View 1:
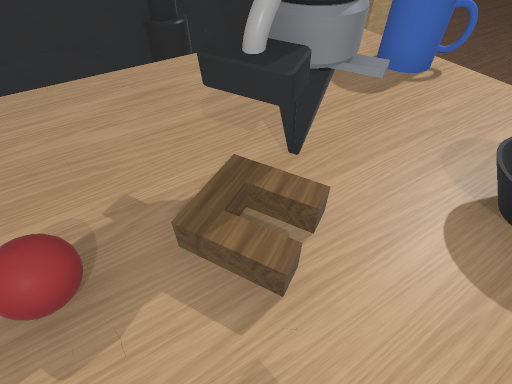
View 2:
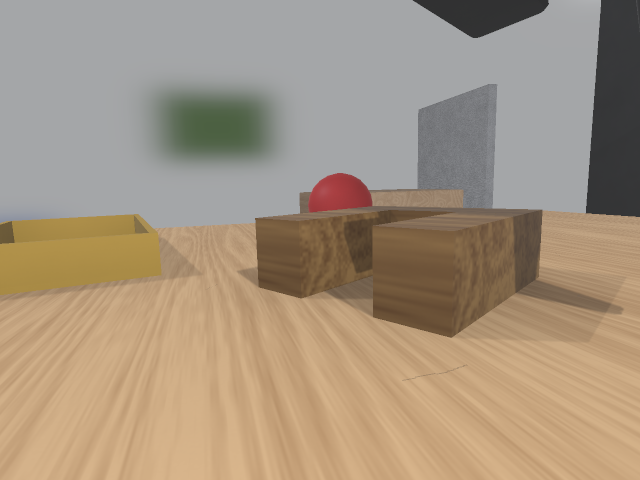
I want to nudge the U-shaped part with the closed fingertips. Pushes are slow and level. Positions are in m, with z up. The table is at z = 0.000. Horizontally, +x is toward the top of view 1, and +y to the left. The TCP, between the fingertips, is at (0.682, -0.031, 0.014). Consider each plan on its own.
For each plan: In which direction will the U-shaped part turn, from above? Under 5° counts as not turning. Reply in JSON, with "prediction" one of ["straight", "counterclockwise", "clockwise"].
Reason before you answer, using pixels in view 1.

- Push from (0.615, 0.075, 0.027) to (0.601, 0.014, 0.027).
Center of mass: (249, 214)
Path: (172, 192) to (247, 204)
Looking along the push, its line passes 0.001 m right of the center of mass.
That leaves almost no lever to turn it.
Answer: {"prediction": "straight"}

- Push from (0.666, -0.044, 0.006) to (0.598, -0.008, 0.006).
Center of mass: (249, 214)
Path: (307, 169) to (274, 224)
Looking along the push, its line passes 0.019 m left of the center of mass.
Pushing on the left turns it clockwise.
Answer: {"prediction": "clockwise"}

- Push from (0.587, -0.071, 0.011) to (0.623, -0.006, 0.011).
Center of mass: (249, 214)
Path: (355, 231) to (271, 198)
Looking along the push, its line passes 0.027 m right of the center of mass.
Pushing on the right turns it counterclockwise.
Answer: {"prediction": "counterclockwise"}
